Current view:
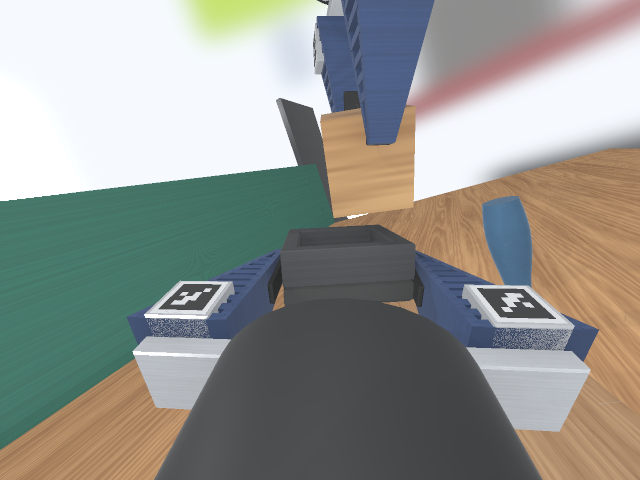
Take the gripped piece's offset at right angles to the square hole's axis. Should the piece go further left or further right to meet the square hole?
left
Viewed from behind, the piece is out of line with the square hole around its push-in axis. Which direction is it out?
Clockwise
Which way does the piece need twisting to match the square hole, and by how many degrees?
Counterclockwise, 5°
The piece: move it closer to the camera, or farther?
Closer
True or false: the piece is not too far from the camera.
False
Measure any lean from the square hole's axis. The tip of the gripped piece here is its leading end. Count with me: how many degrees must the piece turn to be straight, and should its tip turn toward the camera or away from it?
18 degrees, toward the camera.
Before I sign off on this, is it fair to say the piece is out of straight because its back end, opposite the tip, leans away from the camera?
No
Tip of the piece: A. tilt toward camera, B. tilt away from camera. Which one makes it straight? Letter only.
A
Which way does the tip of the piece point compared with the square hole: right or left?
Right
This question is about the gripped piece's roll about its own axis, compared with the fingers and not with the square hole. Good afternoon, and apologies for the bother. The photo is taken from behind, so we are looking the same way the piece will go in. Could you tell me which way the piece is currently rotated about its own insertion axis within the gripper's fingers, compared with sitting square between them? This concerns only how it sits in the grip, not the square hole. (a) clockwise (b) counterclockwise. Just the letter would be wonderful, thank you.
a
